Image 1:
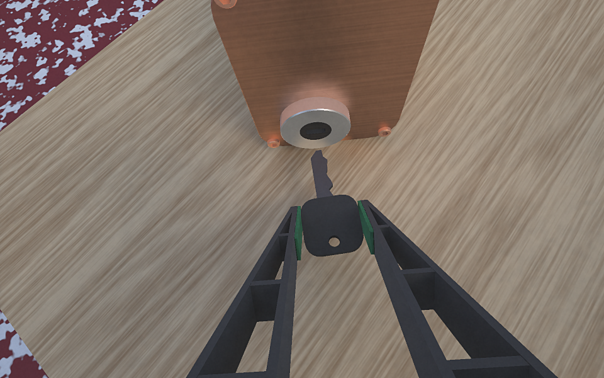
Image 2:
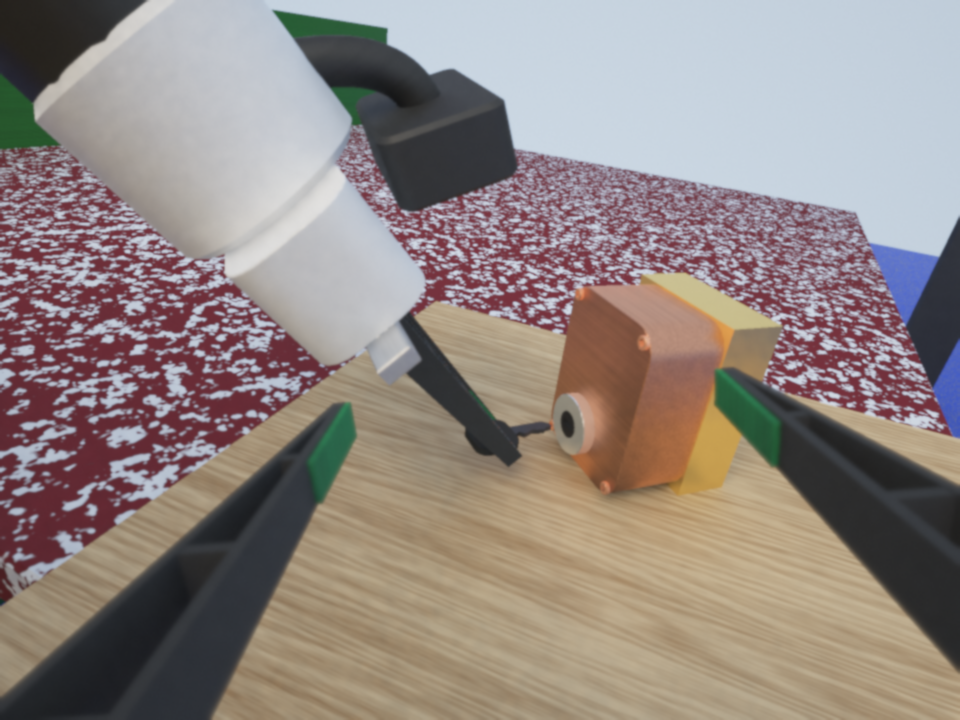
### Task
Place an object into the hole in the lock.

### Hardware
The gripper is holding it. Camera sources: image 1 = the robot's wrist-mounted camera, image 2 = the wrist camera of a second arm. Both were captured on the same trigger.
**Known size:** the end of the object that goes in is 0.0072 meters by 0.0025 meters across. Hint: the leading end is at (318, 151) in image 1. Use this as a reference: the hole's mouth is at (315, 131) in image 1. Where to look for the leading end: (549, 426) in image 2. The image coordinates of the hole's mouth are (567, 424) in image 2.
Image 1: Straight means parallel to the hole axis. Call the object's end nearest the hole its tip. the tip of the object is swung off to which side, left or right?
left
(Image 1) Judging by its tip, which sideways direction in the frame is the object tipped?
Left
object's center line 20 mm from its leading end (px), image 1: (326, 197)
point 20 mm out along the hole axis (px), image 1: (319, 175)
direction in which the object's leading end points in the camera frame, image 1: [-0.13, -0.91, 0.39]
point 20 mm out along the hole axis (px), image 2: (529, 429)
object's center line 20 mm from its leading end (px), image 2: (512, 433)
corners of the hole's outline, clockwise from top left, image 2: (564, 417), (572, 426), (570, 431), (563, 422)
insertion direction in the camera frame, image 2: [0.93, -0.07, 0.37]
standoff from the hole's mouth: 9.9 mm
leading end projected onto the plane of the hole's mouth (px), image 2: (568, 424)
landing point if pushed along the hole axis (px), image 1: (316, 130)
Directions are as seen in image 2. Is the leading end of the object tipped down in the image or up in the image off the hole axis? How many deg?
up, 2.3 degrees
